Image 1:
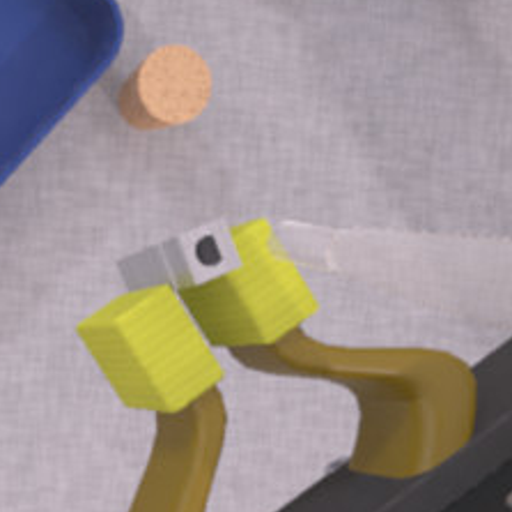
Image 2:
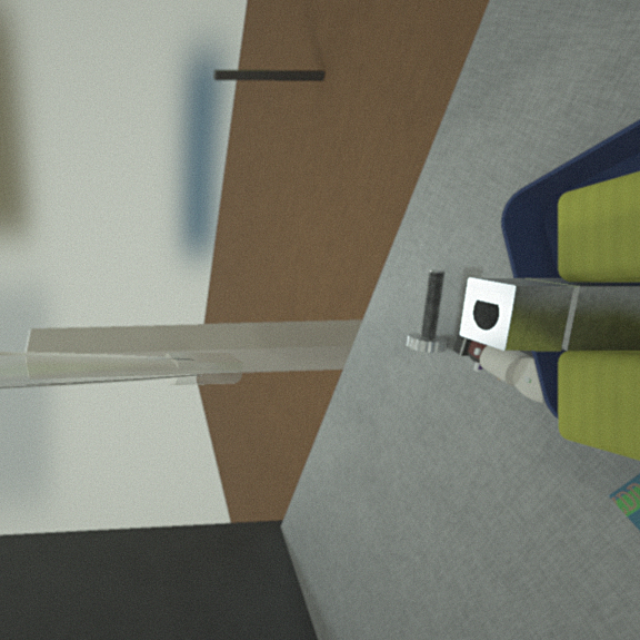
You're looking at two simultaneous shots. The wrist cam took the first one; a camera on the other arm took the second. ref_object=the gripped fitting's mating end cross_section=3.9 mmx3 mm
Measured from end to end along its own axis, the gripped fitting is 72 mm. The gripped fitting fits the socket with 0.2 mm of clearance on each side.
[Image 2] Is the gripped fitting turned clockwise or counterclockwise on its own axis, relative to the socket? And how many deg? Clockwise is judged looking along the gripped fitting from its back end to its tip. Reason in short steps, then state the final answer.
Across its tip, its midline runs from [231, 378] to [236, 353]
Matched to the socket, that would run from [232, 379] to [235, 353]
So it's rolled about 2° clockwise
Answer: 2° clockwise
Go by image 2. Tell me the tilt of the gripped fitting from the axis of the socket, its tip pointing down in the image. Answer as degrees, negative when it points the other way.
0
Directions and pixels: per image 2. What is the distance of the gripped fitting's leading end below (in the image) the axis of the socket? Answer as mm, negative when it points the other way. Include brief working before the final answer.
Tip at [233, 366], socket at [485, 312]
Gap along the axis ≈ 28.3 mm
Pushed straight in, it lands at [484, 368]
Its miss has a component of 56.0 px down in the image
Scale that way ≈ 8.85 px/mm
Offset = 56.0 / 8.85 = 6.3 mm
Answer: 6.3
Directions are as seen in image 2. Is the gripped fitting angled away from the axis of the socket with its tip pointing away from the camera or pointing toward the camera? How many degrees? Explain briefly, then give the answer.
If it were straight, the gripped fitting would be seen about 79° from end-on
It's seen about 58° from end-on
Its back end leans 79 - 58 = 21° toward the camera, so its tip points away from the camera
Answer: 21° away
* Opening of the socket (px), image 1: [209, 250]
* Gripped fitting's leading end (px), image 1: [282, 240]
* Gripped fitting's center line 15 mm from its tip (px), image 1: [403, 264]
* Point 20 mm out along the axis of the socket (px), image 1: [289, 223]
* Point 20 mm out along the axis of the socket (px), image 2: [307, 311]
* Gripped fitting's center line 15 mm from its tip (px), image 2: [109, 367]
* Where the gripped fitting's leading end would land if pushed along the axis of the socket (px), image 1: [171, 275]
